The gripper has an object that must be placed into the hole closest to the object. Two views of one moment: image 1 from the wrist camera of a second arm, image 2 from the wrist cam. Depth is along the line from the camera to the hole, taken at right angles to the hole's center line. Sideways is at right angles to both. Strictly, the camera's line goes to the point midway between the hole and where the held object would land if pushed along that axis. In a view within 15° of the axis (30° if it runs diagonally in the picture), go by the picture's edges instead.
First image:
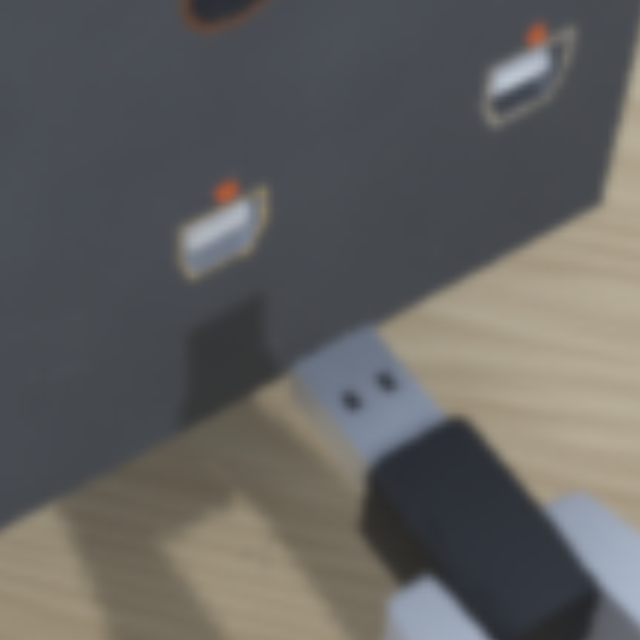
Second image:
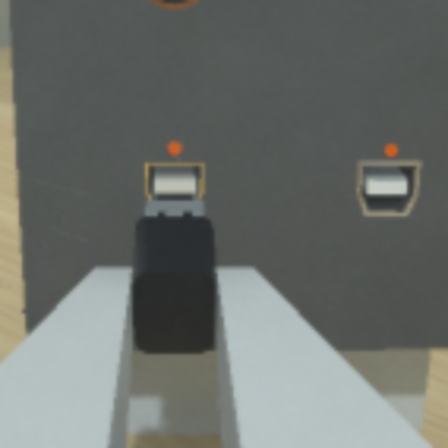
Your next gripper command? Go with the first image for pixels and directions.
It's lined up and straight, so slide it straight in.
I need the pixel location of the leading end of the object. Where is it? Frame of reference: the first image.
(326, 367)
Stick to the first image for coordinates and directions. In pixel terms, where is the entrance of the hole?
(222, 236)
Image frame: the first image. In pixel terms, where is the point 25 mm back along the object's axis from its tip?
(507, 593)
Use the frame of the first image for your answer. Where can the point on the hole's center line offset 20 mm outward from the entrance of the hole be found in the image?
(353, 400)
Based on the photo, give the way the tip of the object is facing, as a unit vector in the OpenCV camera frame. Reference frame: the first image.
[-0.54, -0.61, 0.58]
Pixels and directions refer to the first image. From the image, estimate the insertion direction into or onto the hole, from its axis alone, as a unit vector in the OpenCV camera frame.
[-0.54, -0.61, 0.58]
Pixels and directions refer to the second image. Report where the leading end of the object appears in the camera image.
(174, 223)
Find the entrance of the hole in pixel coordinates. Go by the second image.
(174, 187)
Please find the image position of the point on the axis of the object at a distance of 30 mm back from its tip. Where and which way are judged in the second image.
(174, 312)
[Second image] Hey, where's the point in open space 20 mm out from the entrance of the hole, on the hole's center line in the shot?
(174, 233)
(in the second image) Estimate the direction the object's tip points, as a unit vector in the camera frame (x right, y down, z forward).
[0.00, -0.41, 0.91]
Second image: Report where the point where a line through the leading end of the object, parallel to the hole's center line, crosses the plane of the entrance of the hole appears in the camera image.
(174, 187)
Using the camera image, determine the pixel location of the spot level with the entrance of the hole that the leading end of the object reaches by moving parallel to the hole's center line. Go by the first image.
(222, 236)
